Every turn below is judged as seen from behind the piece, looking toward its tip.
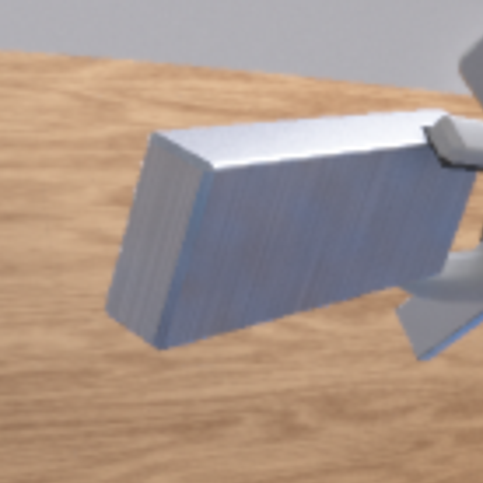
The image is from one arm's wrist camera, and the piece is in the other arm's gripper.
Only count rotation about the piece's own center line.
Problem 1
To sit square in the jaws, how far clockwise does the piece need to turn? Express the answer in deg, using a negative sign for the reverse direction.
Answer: -30
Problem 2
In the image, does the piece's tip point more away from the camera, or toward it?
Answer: toward
